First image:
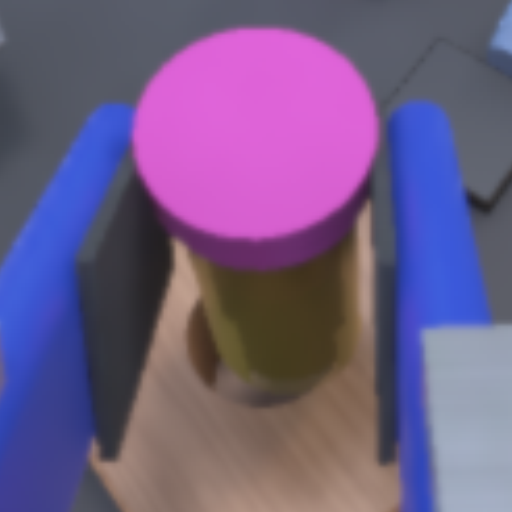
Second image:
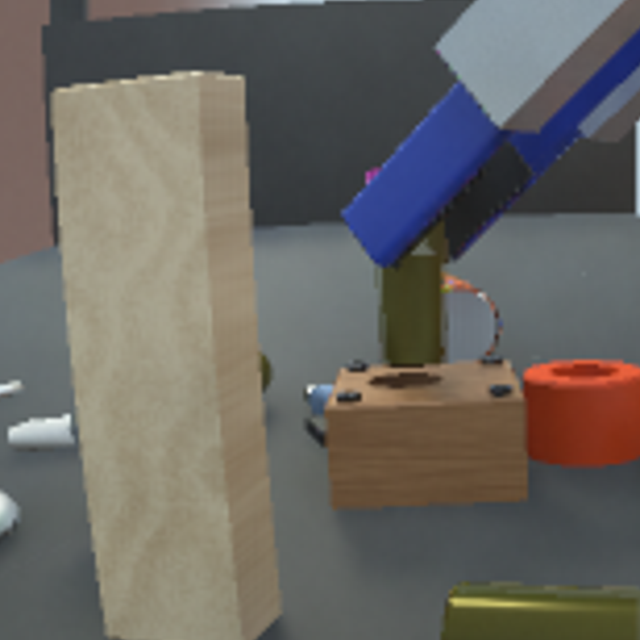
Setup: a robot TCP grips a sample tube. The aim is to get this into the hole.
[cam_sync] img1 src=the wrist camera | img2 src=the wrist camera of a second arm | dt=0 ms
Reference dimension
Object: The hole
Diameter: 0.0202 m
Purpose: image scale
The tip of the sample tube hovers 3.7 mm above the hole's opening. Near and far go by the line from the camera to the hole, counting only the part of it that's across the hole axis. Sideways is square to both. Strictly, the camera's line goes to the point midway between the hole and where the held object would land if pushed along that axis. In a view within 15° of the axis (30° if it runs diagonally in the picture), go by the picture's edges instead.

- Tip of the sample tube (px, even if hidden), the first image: (288, 327)
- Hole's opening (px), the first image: (263, 333)
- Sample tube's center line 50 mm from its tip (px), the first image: (254, 131)
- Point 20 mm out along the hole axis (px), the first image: (239, 277)
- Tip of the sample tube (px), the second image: (414, 363)
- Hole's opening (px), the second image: (405, 380)
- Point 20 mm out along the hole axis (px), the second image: (402, 304)
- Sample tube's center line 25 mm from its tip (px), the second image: (411, 268)
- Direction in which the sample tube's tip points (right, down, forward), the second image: [0.02, 0.98, 0.22]
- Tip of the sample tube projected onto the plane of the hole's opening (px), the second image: (415, 377)
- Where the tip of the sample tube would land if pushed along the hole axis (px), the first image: (291, 337)

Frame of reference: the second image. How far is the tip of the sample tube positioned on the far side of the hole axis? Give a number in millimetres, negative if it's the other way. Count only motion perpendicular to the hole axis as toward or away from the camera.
2.6

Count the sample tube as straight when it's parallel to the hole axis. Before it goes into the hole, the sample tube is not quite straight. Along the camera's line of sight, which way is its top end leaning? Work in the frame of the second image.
Away from the camera

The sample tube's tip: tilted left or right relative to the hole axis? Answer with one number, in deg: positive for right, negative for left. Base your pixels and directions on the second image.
0
